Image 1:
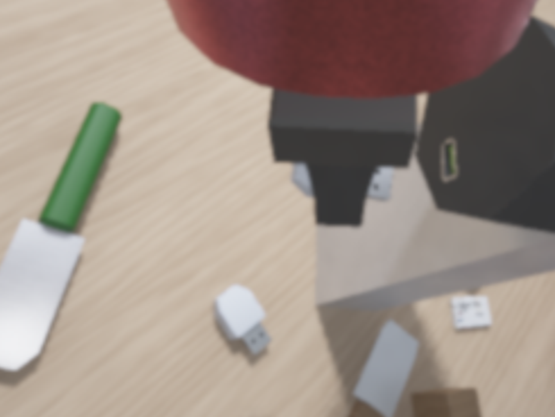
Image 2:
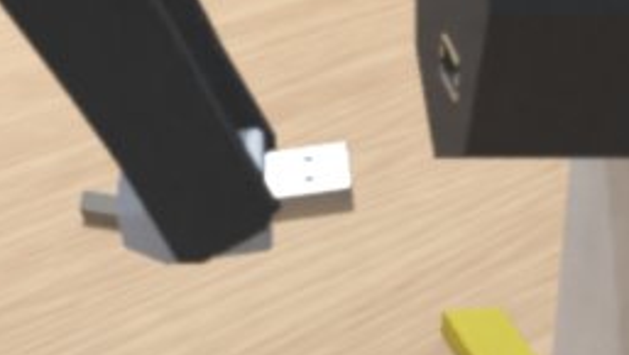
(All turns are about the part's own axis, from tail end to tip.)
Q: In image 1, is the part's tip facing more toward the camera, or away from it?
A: Away

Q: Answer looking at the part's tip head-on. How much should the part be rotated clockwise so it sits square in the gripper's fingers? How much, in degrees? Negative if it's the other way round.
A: 14

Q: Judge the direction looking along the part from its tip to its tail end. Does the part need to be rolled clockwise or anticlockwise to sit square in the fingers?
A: Clockwise

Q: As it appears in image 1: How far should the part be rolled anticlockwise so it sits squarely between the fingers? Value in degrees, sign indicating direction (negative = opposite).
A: 14

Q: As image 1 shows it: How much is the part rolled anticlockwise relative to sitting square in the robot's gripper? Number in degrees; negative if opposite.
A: -14
